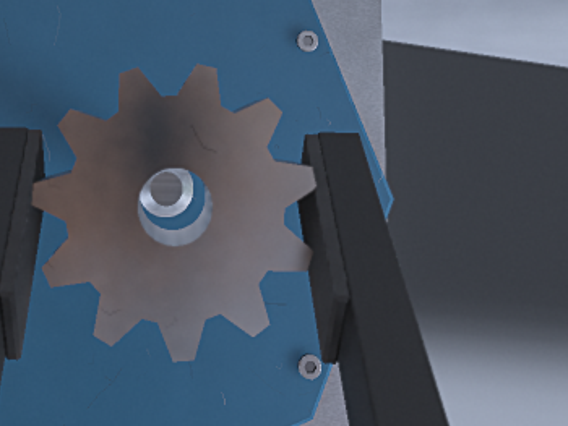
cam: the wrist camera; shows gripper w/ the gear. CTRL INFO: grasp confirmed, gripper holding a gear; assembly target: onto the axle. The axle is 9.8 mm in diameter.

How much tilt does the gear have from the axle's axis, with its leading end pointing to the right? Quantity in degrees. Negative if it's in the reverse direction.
2.8
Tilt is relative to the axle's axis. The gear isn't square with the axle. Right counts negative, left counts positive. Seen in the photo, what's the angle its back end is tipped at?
2.8°
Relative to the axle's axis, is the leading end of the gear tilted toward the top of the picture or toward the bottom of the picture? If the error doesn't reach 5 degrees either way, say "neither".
neither
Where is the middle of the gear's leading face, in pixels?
[172, 196]
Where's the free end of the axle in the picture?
[166, 189]
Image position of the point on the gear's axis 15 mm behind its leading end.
[174, 204]
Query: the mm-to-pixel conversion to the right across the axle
5.8
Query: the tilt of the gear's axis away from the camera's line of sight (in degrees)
4.5 degrees
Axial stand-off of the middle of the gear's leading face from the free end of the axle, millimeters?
Can't tell exactly when looking along the axis: probably 12 to 29 mm. A side view would settle it.
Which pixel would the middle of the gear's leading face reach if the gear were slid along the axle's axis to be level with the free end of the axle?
[166, 189]
